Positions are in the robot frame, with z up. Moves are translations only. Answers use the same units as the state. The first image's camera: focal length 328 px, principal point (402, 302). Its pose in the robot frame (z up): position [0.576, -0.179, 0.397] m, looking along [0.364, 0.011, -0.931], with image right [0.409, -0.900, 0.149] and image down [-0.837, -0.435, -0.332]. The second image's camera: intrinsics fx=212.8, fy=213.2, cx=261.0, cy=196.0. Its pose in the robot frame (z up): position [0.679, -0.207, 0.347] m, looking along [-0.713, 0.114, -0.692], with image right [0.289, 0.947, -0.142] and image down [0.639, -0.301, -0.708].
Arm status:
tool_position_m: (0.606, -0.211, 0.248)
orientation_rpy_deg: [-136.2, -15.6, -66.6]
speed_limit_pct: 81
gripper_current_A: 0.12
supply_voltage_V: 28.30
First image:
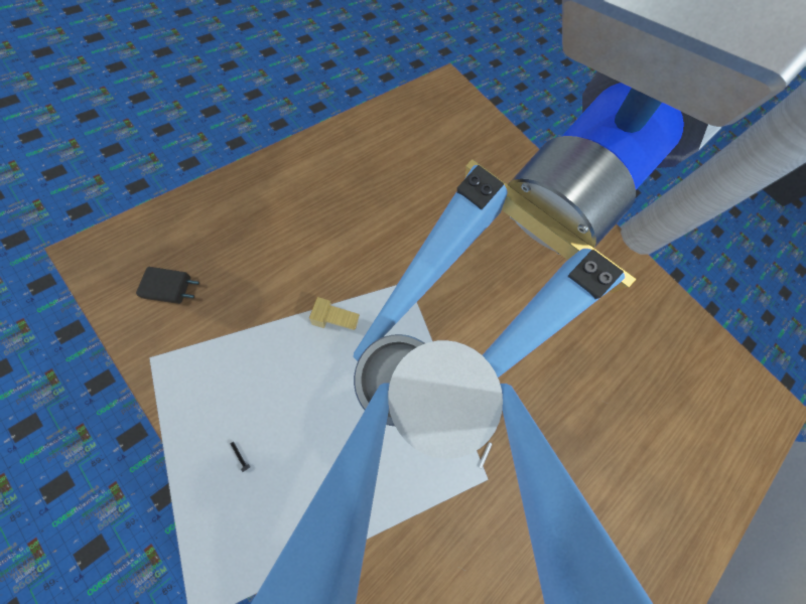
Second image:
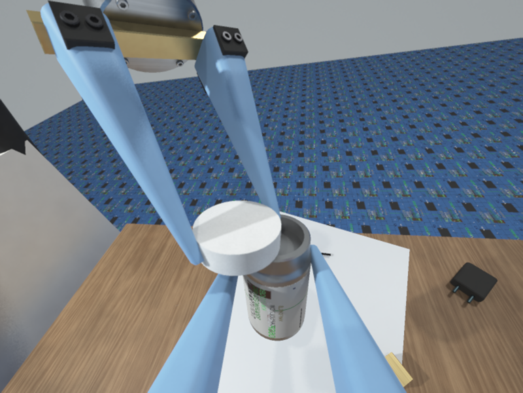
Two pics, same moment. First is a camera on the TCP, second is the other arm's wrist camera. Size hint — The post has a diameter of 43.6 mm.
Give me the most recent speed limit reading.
81%
